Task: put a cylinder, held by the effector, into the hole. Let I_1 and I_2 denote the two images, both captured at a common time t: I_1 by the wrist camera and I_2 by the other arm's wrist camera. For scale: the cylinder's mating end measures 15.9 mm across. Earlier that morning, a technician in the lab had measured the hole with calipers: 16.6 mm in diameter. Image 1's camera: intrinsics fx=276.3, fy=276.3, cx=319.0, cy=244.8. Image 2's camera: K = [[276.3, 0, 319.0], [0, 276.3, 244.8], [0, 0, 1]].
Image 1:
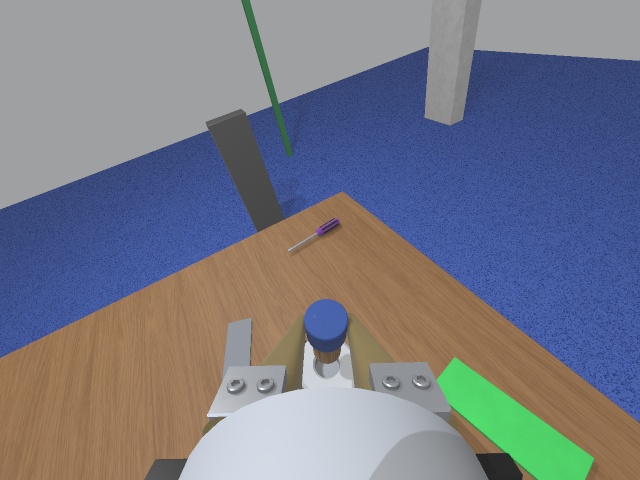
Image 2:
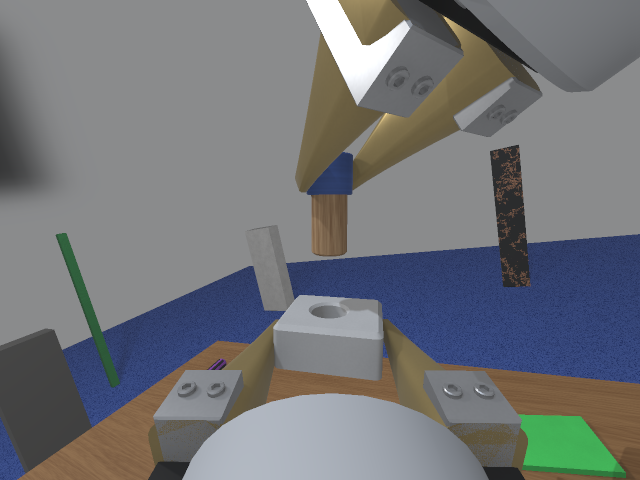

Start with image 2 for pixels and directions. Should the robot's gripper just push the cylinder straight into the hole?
Yes. It's lined up and straight, so push it straight in.
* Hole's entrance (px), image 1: (327, 364)
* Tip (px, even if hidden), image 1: (327, 349)
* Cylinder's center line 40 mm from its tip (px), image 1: (326, 320)
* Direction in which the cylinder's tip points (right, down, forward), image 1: [0.03, 0.63, 0.77]
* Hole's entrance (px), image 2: (329, 309)
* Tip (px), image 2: (329, 253)
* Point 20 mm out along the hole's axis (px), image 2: (329, 268)
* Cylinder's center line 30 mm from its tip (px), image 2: (329, 185)
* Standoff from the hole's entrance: 27 mm
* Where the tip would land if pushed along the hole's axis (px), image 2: (329, 309)
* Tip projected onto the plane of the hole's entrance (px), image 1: (327, 364)
